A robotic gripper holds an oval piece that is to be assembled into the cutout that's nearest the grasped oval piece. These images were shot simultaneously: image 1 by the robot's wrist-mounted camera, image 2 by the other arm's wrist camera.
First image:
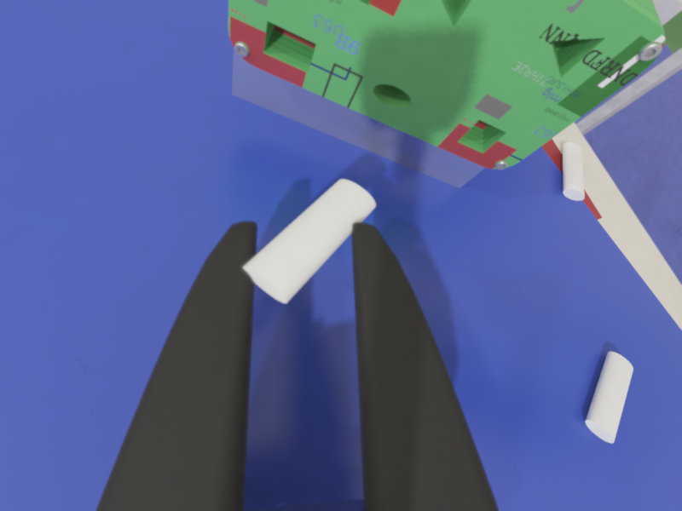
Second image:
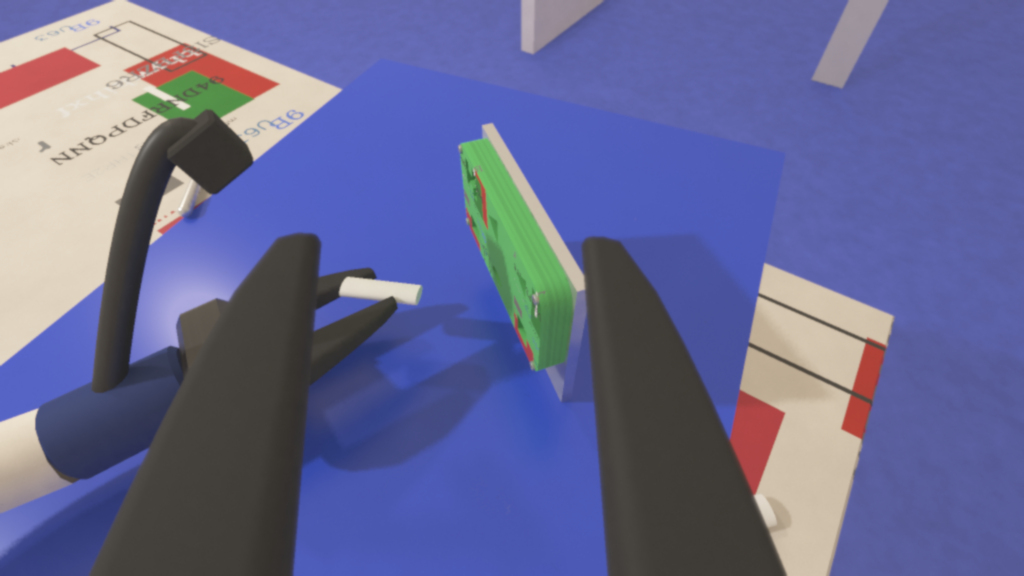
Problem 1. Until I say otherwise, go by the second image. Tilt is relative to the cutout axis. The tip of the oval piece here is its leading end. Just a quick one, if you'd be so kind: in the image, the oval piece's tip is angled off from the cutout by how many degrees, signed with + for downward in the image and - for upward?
+22.0°

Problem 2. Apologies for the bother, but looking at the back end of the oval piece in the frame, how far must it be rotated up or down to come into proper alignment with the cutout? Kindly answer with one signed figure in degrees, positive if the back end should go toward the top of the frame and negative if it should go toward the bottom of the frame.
-22.0°

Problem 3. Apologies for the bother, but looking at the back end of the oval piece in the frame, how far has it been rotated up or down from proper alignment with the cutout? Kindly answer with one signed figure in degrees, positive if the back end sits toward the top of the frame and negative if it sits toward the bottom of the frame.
+22.0°

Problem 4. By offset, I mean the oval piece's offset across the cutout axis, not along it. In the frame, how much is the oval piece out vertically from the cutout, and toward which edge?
1.4 mm, toward the top edge

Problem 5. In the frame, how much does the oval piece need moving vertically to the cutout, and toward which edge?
1.4 mm, toward the bottom edge

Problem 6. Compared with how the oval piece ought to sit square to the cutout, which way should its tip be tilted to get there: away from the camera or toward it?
Away from the camera

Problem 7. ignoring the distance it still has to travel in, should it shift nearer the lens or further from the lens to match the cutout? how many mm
nearer the lens, 6.7 mm

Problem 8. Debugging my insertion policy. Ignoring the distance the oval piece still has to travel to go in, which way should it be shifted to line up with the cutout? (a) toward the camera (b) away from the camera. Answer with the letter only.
a

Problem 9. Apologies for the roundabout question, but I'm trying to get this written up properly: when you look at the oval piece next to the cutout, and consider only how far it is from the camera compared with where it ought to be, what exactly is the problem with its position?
It's too far from the camera
